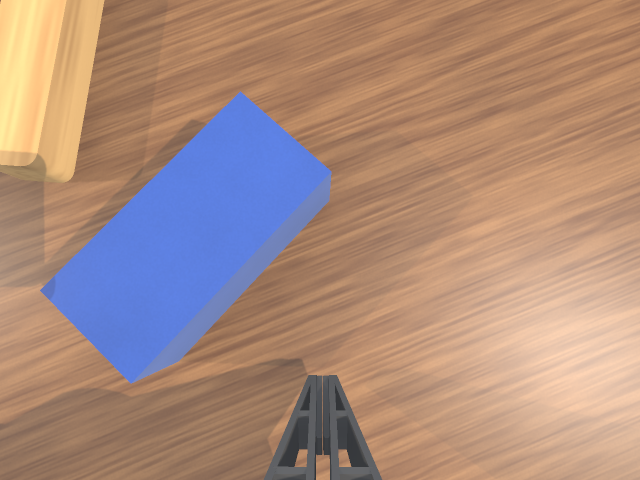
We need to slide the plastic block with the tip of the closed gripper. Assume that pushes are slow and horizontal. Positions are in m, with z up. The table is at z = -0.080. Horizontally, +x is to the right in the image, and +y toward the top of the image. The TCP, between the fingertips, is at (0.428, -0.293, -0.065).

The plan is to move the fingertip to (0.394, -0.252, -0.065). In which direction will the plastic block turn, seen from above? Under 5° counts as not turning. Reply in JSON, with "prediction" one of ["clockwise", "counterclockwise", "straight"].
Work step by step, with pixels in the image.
The push goes from (322, 383) to (222, 255).
In the image, it goes mostly up.
The center of mass is at (206, 238).
The push's line passes through the center of mass.
Pushing up, through the center of mass, slides it with almost no turn.
Answer: {"prediction": "straight"}

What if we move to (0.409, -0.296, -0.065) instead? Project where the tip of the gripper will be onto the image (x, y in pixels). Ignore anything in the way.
(263, 393)

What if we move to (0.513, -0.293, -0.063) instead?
(594, 385)

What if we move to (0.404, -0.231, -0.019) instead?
(212, 141)

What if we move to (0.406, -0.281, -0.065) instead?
(253, 343)

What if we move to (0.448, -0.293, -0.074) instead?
(382, 378)
